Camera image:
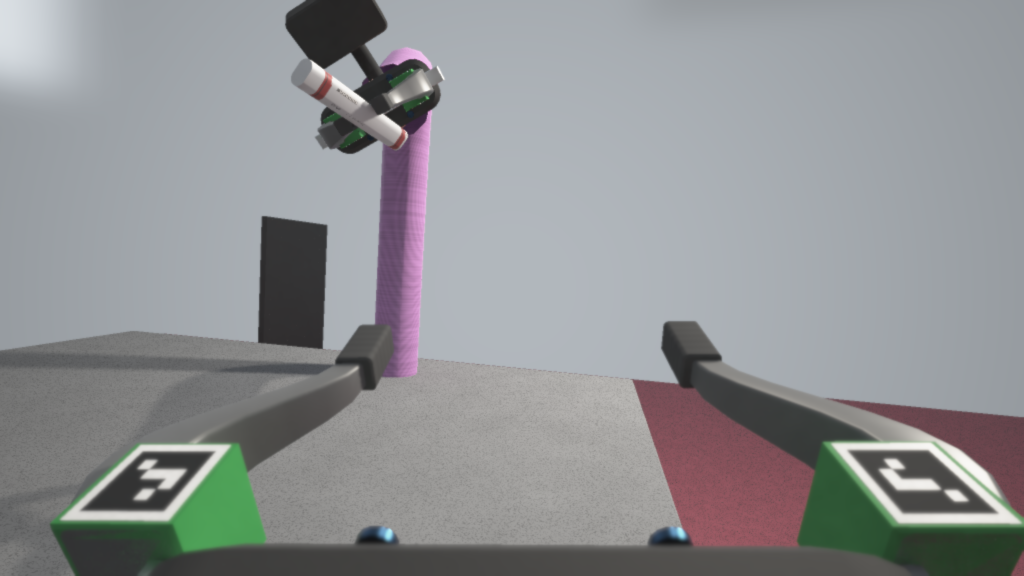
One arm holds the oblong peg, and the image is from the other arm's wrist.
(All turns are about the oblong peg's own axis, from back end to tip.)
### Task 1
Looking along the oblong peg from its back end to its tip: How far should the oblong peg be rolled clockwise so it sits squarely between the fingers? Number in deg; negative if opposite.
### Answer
-22.7

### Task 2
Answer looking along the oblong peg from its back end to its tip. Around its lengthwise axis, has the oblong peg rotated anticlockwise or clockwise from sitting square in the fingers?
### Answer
Clockwise

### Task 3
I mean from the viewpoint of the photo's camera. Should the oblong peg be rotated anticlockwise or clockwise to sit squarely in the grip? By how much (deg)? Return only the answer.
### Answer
Clockwise, 22.7°

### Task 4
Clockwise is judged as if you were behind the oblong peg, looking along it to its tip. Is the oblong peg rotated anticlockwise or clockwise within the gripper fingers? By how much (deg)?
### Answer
Clockwise, 22.7°
